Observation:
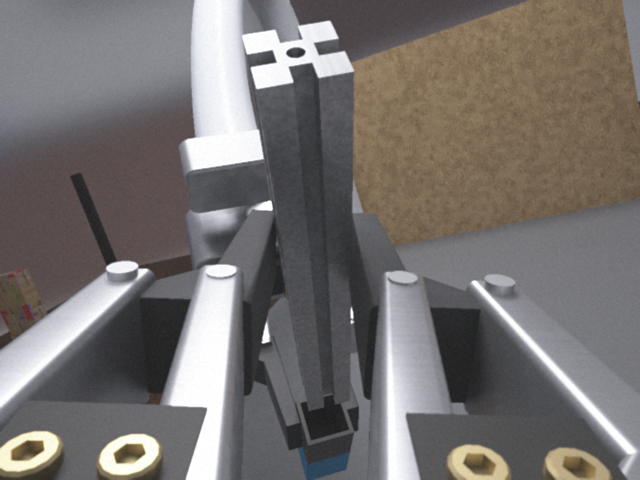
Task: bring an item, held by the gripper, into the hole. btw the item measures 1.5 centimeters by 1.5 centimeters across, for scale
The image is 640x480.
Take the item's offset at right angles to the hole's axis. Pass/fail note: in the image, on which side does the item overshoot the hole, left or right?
Left

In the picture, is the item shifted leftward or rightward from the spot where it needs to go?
It's shifted leftward.

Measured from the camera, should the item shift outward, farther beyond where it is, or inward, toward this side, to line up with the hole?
Inward

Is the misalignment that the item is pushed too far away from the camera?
Yes

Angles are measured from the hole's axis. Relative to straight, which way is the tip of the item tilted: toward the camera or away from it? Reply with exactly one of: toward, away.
away

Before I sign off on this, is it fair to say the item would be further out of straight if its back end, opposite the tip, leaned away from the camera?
No

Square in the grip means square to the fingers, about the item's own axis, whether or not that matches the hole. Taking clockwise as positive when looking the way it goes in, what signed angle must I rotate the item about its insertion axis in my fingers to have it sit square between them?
15°

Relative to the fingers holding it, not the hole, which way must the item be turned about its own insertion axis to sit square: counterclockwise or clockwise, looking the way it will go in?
Clockwise

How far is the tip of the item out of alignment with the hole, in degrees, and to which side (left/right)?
4 degrees, right

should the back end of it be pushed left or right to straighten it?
right

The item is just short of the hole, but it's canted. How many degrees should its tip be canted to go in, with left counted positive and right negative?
+4°

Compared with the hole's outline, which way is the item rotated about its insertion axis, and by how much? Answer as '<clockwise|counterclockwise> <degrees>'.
clockwise 3

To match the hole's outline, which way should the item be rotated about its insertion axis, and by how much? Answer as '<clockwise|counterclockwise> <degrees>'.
counterclockwise 3
